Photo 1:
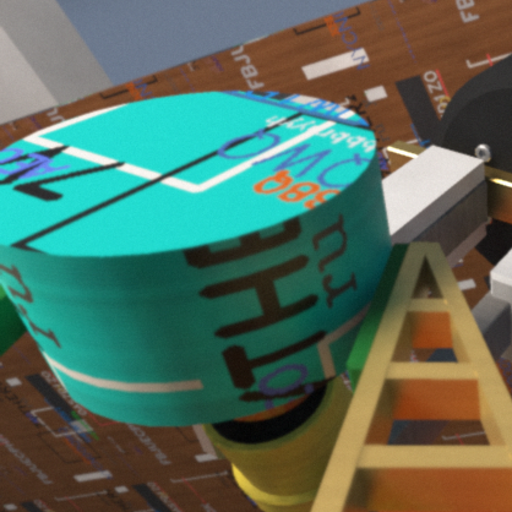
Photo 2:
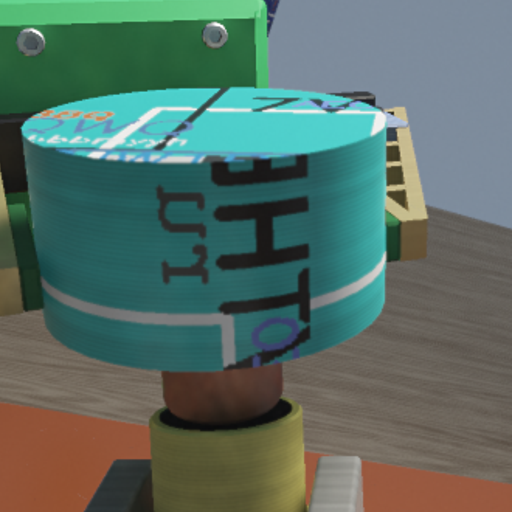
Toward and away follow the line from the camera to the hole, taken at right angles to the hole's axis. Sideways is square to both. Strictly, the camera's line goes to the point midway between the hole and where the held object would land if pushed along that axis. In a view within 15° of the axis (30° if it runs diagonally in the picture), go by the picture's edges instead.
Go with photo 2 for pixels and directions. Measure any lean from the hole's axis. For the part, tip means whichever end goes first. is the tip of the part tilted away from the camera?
yes
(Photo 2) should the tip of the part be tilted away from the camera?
no
